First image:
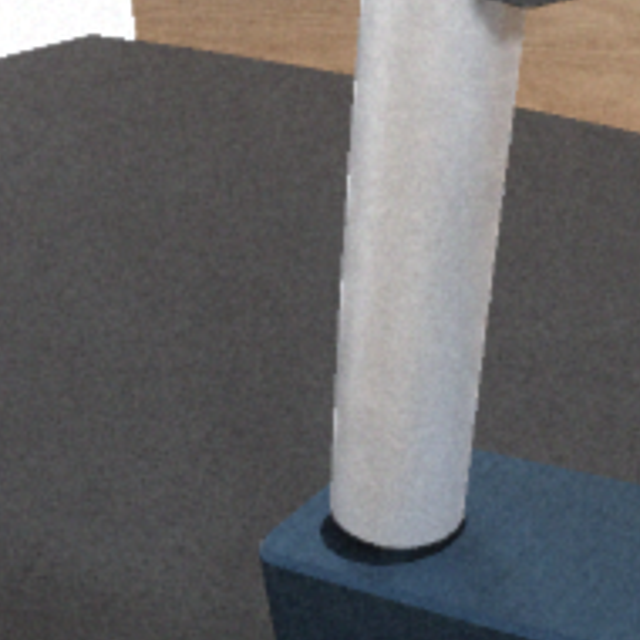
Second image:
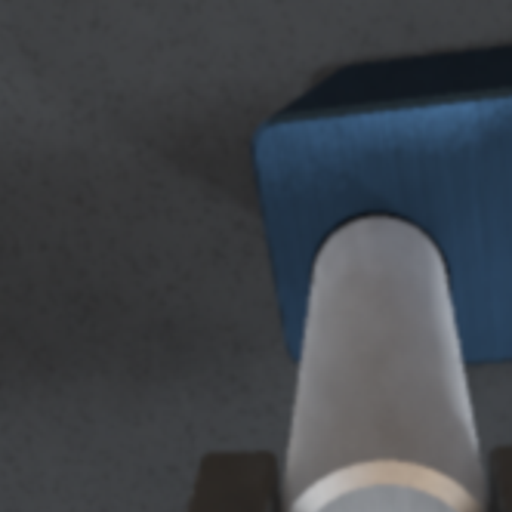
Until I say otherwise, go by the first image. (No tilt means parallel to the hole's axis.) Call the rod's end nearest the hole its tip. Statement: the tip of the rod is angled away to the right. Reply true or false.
false

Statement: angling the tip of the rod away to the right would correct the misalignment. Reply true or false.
true

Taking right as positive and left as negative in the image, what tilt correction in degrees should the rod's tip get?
9°

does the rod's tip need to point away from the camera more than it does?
no

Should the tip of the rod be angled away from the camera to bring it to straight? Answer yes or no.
no
